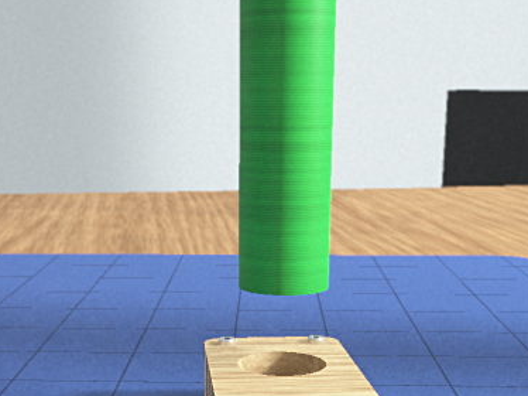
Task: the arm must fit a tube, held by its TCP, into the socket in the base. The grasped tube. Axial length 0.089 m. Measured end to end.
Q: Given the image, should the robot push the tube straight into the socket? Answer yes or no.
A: Yes. It's lined up and straight, so slide it straight in.
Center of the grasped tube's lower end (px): (283, 286)
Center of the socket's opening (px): (281, 363)
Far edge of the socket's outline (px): (281, 351)
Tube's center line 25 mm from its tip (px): (284, 170)
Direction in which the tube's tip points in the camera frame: [0.01, 0.97, 0.26]
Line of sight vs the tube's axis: 79°
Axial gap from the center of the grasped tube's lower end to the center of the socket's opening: 17.5 mm
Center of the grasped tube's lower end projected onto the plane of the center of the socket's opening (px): (281, 363)
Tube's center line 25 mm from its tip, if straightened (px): (284, 170)
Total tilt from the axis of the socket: 0°
